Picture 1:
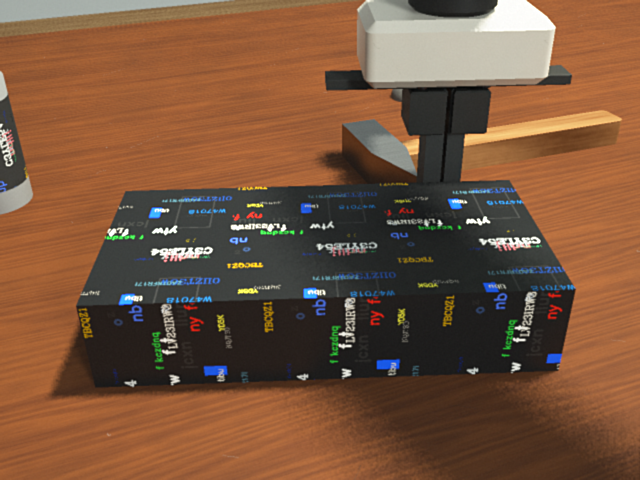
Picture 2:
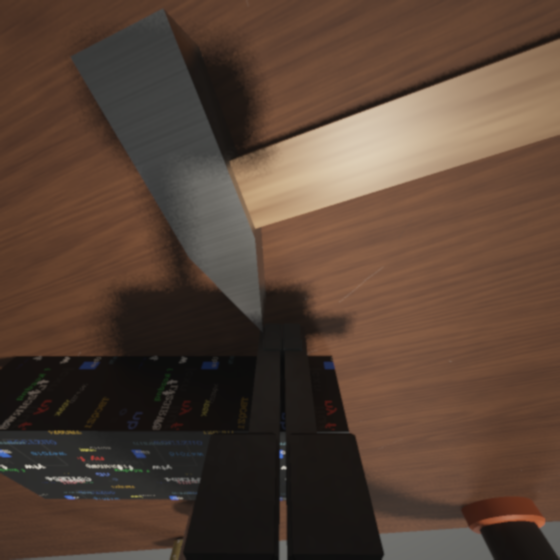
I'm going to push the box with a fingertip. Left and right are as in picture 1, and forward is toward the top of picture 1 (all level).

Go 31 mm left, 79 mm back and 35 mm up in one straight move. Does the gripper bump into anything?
Yes.
